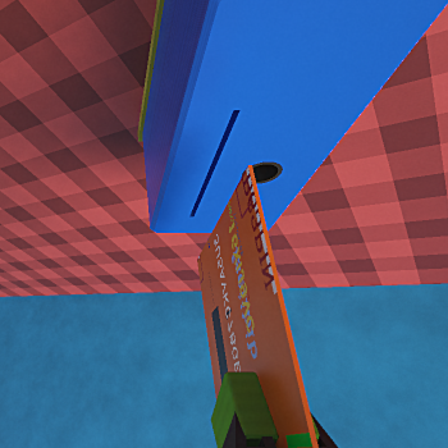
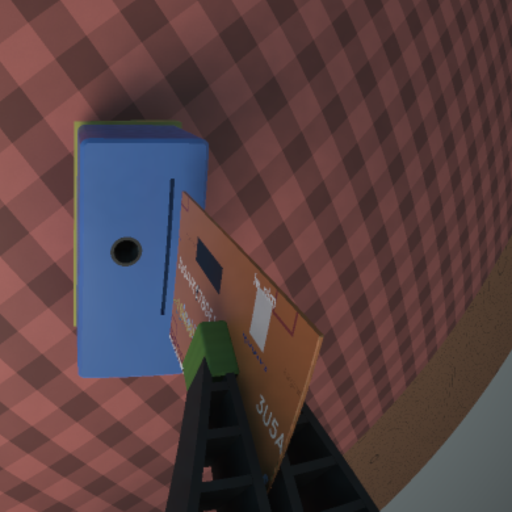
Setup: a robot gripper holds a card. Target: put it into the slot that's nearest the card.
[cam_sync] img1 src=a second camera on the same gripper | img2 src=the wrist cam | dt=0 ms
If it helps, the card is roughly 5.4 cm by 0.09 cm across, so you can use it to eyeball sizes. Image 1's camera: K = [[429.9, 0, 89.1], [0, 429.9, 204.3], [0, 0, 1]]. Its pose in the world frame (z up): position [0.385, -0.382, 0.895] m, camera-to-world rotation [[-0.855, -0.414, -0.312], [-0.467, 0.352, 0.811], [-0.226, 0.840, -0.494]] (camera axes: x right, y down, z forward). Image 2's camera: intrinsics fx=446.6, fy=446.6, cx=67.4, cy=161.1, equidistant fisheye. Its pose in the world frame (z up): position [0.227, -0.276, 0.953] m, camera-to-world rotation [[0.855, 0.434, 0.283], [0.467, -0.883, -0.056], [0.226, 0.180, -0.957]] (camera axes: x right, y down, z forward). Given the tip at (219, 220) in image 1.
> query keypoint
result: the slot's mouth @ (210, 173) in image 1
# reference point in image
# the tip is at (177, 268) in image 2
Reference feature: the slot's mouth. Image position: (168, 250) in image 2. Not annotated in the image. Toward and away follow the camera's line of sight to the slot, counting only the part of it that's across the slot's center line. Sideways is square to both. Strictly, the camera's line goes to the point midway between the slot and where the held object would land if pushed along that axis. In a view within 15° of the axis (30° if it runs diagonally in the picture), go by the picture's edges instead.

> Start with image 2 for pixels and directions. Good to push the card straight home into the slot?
Yes. It's lined up and straight, so guide it straight in.
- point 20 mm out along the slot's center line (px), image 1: (220, 232)
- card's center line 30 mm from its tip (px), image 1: (237, 328)
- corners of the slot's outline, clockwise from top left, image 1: (232, 112), (239, 112), (194, 216), (189, 216)
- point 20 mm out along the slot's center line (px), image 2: (180, 273)
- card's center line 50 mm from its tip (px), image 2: (223, 353)
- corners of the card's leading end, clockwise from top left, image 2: (181, 194), (184, 194), (172, 332), (169, 333)
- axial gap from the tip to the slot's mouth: 16.3 mm
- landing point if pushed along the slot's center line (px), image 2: (167, 250)
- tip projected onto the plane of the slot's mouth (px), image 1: (210, 173)
